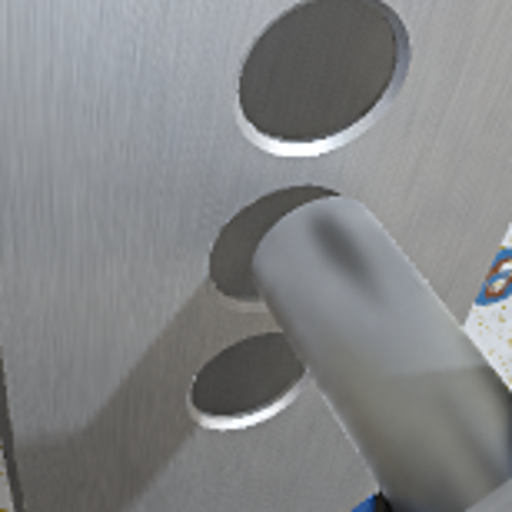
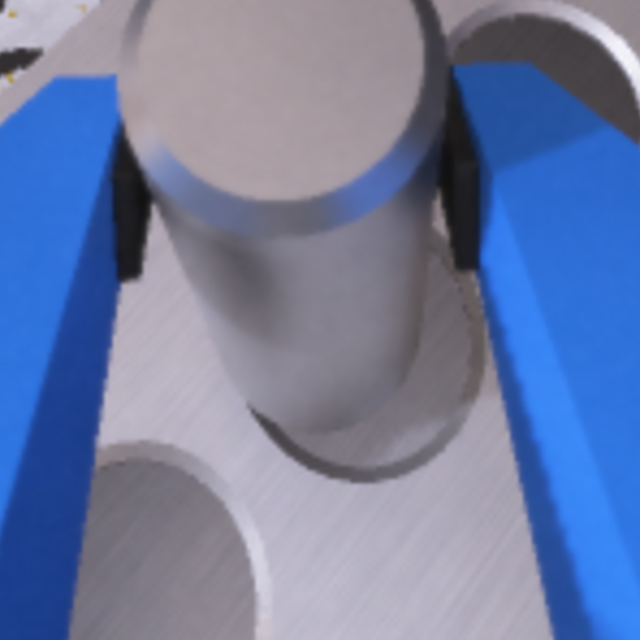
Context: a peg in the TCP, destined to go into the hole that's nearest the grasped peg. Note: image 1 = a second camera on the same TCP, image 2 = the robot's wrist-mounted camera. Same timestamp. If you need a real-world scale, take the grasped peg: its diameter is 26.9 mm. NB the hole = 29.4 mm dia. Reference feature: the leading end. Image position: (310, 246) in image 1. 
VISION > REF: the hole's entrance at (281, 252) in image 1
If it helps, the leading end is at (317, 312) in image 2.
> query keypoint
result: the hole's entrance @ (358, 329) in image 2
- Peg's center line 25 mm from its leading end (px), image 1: (370, 332)
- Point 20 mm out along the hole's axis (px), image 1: (323, 321)
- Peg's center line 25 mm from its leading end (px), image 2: (309, 255)
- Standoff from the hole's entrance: 2.3 mm
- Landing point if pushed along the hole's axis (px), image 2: (317, 317)
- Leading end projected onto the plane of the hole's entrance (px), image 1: (305, 238)
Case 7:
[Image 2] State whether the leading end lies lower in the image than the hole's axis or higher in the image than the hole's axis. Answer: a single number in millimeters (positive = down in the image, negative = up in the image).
-1.5
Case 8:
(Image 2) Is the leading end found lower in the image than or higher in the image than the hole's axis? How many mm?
1.5 mm higher
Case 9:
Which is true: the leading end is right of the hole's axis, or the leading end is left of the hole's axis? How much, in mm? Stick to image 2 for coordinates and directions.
5.3 mm left
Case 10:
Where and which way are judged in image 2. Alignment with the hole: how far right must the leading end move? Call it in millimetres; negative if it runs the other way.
5.3
